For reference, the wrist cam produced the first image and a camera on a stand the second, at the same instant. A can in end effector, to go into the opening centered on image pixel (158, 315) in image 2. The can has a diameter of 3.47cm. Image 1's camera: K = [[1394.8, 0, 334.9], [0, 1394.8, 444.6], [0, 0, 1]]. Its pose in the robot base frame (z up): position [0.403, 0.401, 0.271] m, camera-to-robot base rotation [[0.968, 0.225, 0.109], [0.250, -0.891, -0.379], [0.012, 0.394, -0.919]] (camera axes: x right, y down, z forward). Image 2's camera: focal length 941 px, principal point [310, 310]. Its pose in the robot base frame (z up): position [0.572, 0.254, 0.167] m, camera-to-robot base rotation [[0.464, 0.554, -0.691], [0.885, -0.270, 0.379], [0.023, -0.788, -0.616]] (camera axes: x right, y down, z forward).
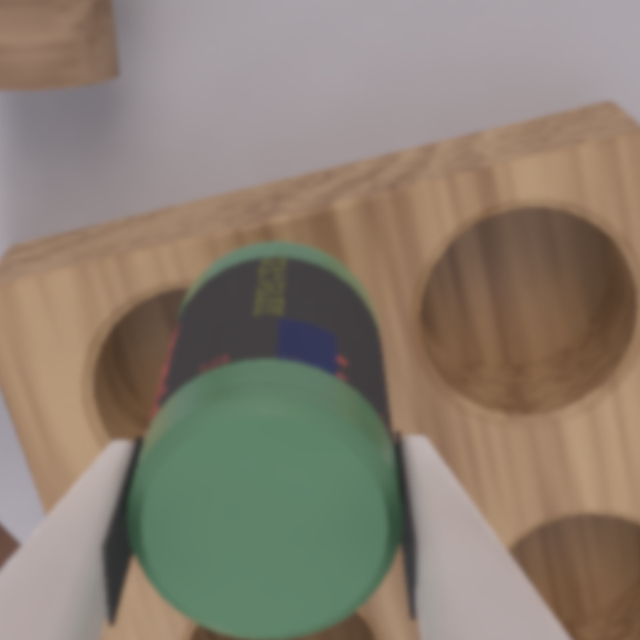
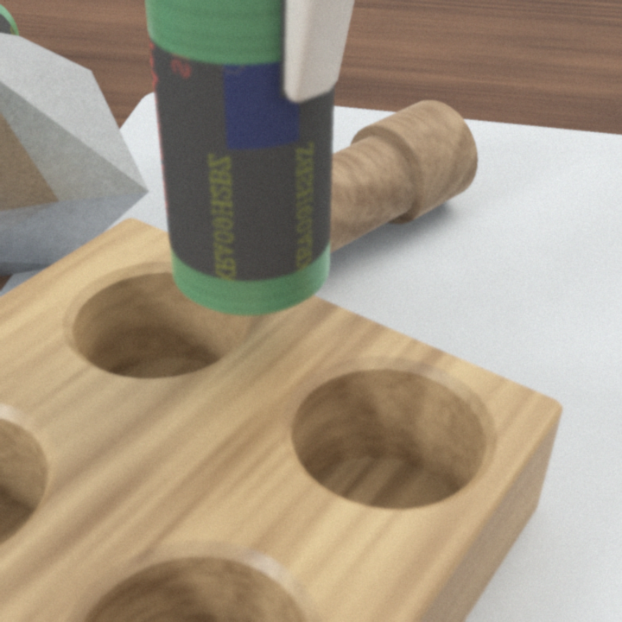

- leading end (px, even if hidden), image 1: [278, 336]
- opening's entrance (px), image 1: [199, 393]
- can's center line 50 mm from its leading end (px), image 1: [269, 458]
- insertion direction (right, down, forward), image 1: [-0.01, -0.39, 0.92]
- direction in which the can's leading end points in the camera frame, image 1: [-0.01, -0.41, 0.91]
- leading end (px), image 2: [251, 273]
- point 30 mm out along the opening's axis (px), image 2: [148, 204]
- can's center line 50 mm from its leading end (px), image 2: [243, 60]
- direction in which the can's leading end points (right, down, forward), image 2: [-0.01, 0.78, 0.62]
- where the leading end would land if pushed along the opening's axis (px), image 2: [252, 319]
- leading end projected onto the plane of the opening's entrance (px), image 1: [280, 313]
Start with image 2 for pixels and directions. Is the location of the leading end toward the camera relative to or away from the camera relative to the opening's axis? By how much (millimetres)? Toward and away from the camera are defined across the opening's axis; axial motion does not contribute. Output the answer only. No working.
toward, 3.5 mm
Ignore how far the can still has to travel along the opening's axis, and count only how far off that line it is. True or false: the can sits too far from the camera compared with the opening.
False
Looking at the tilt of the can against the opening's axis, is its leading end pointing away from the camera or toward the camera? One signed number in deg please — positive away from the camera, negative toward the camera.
1
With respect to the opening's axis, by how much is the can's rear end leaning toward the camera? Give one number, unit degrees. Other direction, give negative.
1
